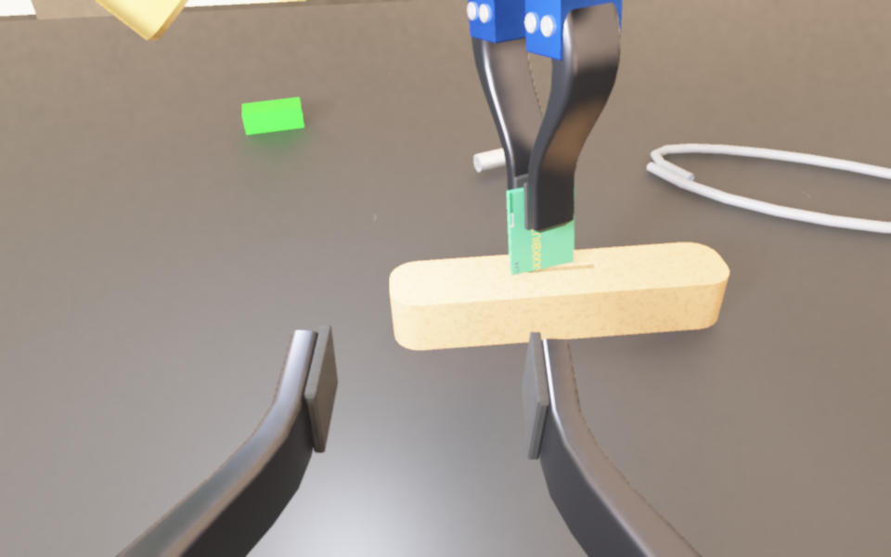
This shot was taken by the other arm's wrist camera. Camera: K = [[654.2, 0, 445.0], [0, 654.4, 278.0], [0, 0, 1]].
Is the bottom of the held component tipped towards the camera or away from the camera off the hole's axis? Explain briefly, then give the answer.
Bottom at (541,267)
10 mm back along its center line: (541,243)
If it were straight, that would be at (543,244)
The difference has a component of 1.4 px away from the camera
At about 1.53 px/mm, that's 1.4 / 1.53 = 0.9 mm
Its top leans asin(0.9 / 10) = 5° that way, so its bottom points towards the camera
=> towards

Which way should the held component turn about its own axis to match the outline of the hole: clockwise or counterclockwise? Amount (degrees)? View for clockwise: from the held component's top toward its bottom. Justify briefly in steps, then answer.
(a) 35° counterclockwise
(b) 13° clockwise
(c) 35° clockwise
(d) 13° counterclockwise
Across its bottom, its midline runs from (510,274) to (572,261)
Matched to the hole, that would run from (509,271) to (574,264)
So it's rolled about 13° counterclockwise
=> b

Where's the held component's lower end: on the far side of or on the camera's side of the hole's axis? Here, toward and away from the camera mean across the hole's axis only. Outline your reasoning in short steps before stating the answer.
Bottom at (541,267), hole at (561,267)
Gap along the axis ≈ 0.3 mm
Pushed straight in, it lands at (541,268)
Its miss has a component of 2.4 px towards the camera
Scale that way ≈ 1.57 px/mm
Offset = 2.4 / 1.57 = 1.5 mm
=> camera's side

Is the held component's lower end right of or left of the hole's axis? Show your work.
Bottom at (541,267), hole at (561,267)
Gap along the axis ≈ 0.3 mm
Pushed straight in, it lands at (541,268)
Its miss has a component of 19.3 px left
Scale that way ≈ 2.79 px/mm
Offset = 19.3 / 2.79 = 6.9 mm
=> left

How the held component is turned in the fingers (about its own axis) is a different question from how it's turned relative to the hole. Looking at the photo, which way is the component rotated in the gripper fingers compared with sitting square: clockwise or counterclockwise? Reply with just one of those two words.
clockwise

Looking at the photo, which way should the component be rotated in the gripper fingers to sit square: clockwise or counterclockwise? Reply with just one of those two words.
counterclockwise
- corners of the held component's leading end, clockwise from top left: (509,273), (571,259), (573,262), (512,276)
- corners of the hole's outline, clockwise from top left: (526,267), (594,262), (595,267), (528,272)
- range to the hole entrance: 24.1 cm
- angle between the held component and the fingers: 0°
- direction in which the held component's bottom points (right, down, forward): [0.08, 0.86, 0.50]
